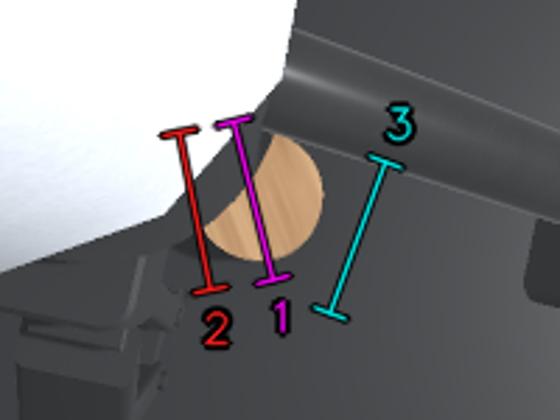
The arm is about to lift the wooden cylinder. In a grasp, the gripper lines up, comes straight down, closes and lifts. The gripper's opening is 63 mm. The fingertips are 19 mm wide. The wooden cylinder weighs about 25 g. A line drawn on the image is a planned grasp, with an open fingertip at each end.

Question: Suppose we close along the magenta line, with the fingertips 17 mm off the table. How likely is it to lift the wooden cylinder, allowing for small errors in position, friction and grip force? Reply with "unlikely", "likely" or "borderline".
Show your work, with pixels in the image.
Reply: Open fingertips: (233, 121) and (273, 279)
Way in: clear.
The fingers overlap it by 5 mm from their tips.
Width at the pads: 48 mm
Once gripped, the pads press on it head-on.
Weight: about 25 g
Center of mass: (259, 197), 2 mm horizontally from the middle of where it's gripped
The pads can hold that.
Answer: likely
